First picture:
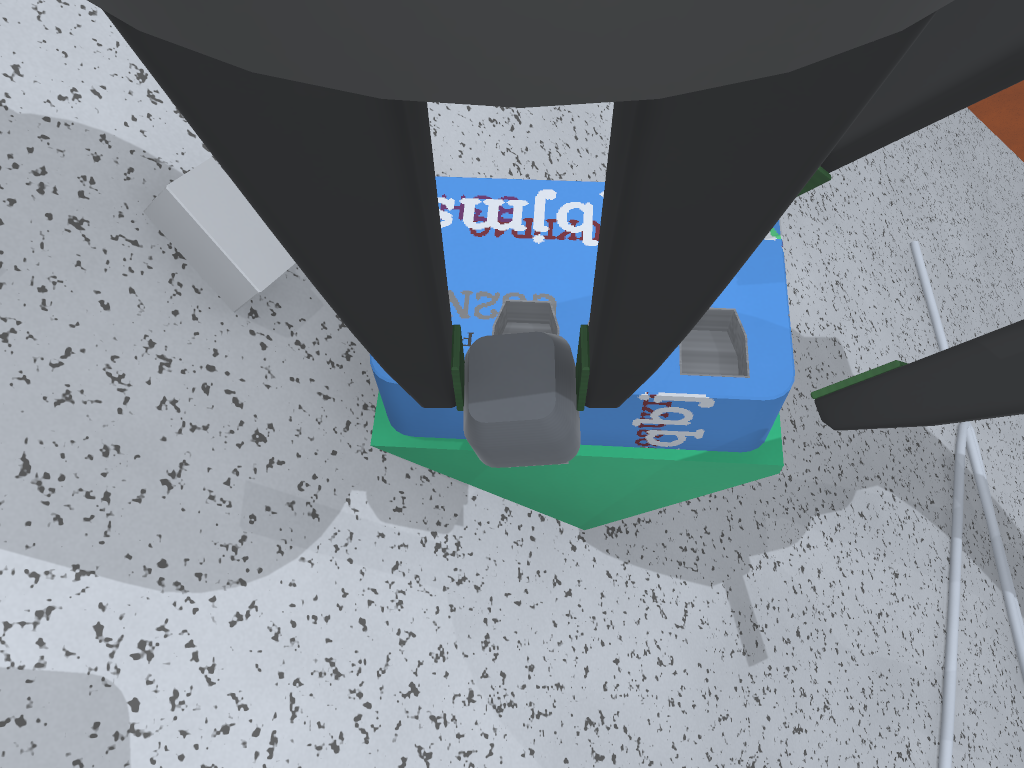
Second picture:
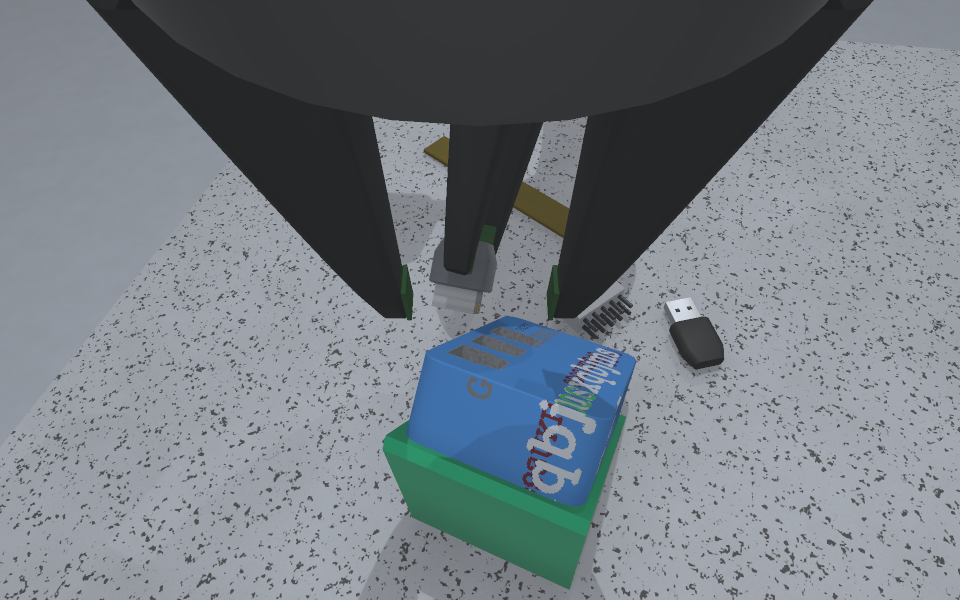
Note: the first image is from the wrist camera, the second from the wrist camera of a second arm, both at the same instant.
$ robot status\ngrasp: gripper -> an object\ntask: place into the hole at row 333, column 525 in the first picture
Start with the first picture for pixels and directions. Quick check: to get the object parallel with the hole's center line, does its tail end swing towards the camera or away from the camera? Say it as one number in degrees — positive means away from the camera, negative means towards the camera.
6
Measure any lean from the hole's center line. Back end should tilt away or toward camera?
away
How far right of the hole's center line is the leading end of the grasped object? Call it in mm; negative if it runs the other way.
1.3
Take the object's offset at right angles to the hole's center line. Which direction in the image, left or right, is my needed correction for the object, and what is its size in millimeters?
Left, 1.3 mm
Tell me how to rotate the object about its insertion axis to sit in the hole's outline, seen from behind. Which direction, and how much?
Clockwise, 4 degrees
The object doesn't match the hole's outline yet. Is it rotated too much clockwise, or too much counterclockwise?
It's rotated too much counterclockwise.
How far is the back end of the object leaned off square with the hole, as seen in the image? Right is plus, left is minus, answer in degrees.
-8°
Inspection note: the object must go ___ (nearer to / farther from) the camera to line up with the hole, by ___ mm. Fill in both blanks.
Farther from, 22.9 mm
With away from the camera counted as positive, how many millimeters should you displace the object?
22.9 mm
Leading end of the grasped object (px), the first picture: (535, 428)
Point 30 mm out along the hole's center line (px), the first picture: (522, 242)
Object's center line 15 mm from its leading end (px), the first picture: (521, 399)
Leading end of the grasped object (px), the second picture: (456, 309)
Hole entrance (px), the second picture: (515, 336)
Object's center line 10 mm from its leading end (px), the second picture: (461, 282)
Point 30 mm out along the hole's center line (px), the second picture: (538, 254)
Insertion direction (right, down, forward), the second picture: [-0.25, 0.95, 0.19]
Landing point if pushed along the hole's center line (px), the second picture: (454, 317)
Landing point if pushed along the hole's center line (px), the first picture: (535, 435)
